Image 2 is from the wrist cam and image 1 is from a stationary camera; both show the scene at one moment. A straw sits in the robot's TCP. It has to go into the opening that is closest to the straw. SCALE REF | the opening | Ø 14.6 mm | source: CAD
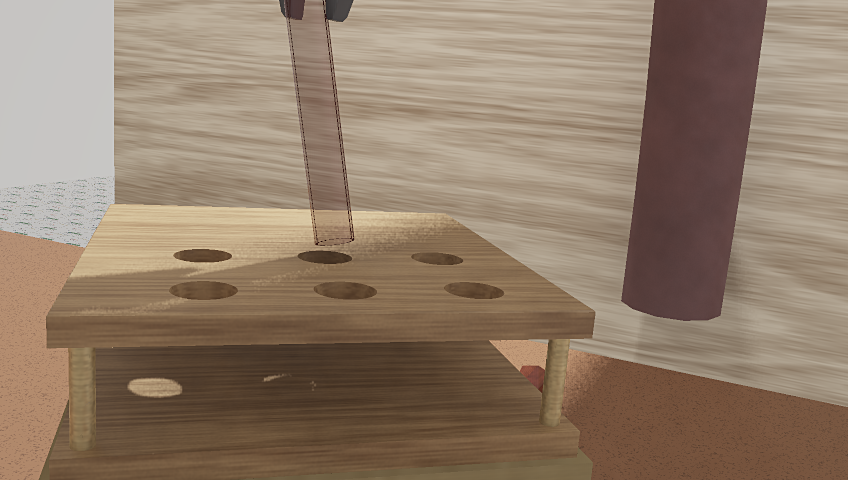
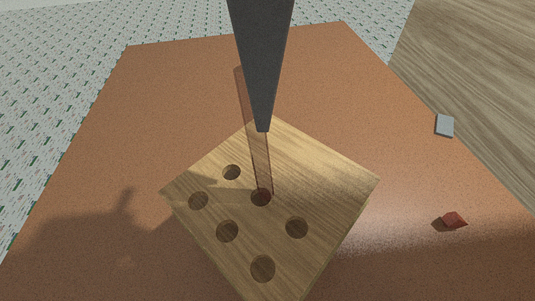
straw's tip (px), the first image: [334, 241]
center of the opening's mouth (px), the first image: [324, 257]
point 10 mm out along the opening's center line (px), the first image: [326, 220]
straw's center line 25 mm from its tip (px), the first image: [323, 149]
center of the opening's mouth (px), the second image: [260, 196]
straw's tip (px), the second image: [266, 194]
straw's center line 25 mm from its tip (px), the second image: [262, 169]
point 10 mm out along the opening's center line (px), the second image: [259, 190]
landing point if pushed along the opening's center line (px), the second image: [266, 196]
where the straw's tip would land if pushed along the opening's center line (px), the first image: [334, 254]
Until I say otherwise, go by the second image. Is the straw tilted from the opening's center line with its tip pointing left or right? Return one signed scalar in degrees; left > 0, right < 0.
-2
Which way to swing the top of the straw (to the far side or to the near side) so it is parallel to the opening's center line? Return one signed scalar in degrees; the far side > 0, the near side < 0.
-11
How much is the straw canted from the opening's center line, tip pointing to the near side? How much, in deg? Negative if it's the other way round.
11
